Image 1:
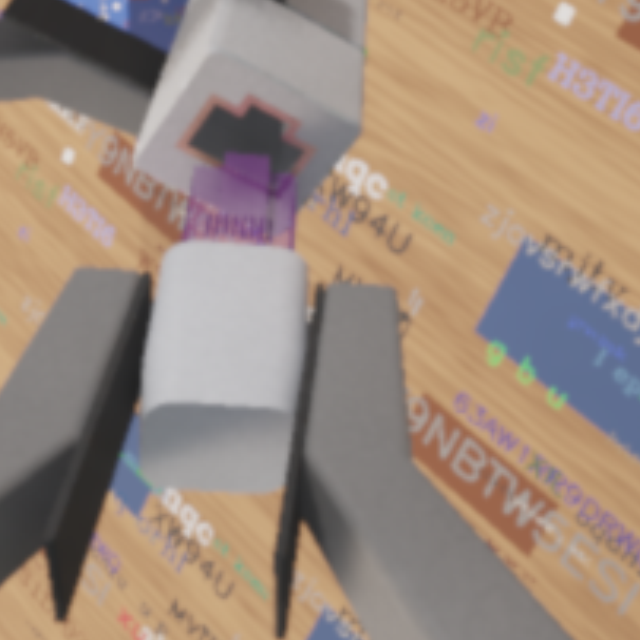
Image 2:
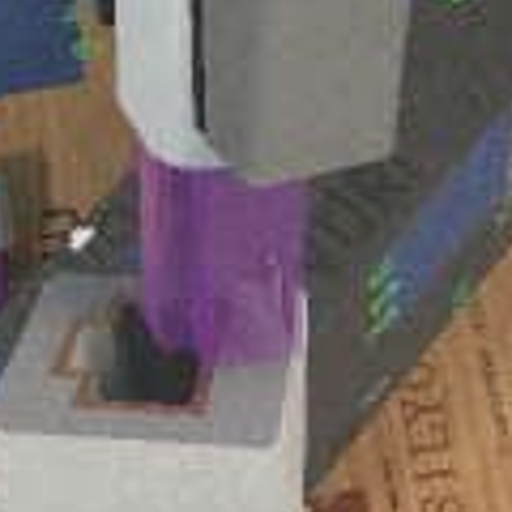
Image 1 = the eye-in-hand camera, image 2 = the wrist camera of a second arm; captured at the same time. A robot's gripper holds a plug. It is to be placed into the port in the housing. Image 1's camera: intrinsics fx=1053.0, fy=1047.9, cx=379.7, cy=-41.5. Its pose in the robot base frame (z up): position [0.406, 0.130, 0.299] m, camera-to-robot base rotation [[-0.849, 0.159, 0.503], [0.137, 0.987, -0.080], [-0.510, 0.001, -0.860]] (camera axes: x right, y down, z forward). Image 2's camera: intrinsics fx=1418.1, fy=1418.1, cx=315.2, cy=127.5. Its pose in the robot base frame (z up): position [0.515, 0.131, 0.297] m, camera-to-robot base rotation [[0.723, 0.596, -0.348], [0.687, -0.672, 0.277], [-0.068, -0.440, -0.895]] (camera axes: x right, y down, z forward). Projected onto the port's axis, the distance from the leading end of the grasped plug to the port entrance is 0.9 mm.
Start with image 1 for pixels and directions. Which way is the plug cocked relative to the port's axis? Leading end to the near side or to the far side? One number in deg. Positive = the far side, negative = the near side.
-1
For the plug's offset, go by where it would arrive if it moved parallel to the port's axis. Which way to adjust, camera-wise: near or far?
Near.
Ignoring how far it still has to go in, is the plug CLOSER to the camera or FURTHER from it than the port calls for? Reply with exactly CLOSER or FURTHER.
FURTHER
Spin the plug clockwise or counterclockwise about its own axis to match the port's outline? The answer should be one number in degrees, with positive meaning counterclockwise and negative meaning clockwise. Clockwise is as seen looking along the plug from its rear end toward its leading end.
-24
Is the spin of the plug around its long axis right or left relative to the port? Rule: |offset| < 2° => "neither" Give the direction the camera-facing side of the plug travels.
Left
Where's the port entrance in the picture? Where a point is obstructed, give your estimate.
[246, 147]
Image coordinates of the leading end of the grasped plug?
[243, 191]
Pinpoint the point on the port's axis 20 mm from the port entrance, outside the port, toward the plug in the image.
[220, 271]
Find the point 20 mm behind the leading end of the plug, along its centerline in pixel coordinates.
[230, 325]
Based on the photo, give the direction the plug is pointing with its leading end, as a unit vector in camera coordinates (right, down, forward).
[-0.05, -0.46, 0.88]
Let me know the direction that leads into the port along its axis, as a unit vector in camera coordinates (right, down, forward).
[0.01, -0.44, 0.90]
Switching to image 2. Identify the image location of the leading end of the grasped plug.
[229, 324]
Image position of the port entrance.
[155, 351]
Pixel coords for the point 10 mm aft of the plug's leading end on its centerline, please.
[228, 193]
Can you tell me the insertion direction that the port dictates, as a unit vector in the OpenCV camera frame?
[-0.02, 0.90, 0.43]
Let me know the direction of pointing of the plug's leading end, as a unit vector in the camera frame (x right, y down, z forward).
[-0.02, 0.93, 0.36]
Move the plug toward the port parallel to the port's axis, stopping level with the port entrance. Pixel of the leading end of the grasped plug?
[229, 335]
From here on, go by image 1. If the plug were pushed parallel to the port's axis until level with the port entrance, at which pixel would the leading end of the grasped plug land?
[244, 186]
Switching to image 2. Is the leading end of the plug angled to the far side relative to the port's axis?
No
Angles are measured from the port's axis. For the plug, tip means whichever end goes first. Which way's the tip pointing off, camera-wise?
Toward the camera.
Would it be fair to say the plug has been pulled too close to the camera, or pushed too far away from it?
pushed
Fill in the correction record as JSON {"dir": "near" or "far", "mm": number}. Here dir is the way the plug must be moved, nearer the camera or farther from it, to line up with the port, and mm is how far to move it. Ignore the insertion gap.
{"dir": "near", "mm": 1.7}
